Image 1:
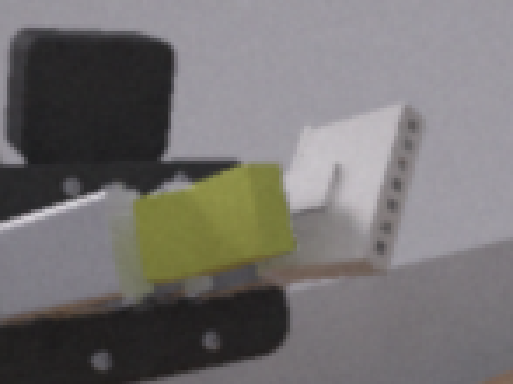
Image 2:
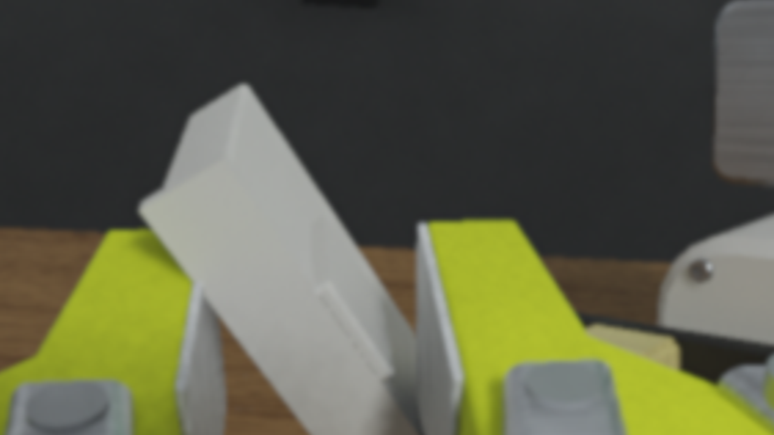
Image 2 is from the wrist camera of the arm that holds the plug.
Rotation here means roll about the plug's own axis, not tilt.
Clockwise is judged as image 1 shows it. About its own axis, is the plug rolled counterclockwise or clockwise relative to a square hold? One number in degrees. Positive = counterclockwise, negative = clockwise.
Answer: -31
